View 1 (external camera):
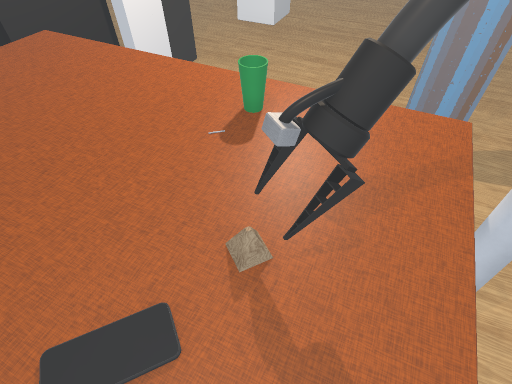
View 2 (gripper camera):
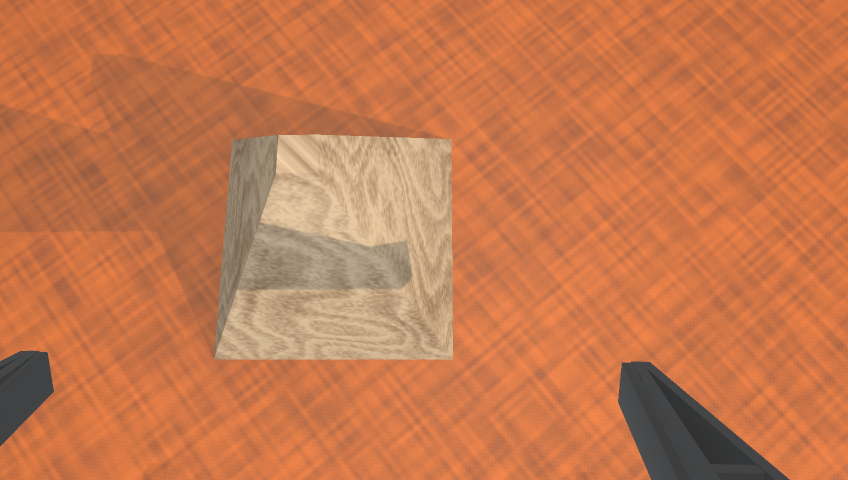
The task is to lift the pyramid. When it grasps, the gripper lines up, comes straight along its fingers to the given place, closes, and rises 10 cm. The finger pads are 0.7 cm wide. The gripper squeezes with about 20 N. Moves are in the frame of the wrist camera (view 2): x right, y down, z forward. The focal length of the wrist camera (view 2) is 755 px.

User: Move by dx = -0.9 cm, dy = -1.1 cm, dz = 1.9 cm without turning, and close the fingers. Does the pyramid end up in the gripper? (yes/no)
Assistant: no

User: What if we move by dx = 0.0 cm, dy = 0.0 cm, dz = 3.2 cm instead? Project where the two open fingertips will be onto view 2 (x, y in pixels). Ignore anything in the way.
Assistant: [131, 343] and [576, 351]
